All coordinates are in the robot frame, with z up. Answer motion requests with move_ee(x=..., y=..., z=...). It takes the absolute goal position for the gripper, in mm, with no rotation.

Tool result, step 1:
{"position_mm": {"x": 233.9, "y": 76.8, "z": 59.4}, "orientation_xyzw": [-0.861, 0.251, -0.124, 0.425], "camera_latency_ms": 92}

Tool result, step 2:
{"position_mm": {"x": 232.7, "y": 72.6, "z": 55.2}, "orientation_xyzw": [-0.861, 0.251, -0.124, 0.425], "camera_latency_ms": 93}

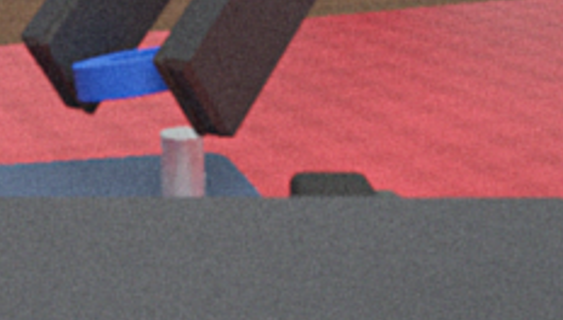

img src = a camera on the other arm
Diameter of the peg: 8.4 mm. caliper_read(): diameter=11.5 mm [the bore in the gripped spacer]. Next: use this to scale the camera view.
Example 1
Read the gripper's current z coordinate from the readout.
55.2
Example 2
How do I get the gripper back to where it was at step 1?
move_ee(x=233.9, y=76.8, z=59.4)
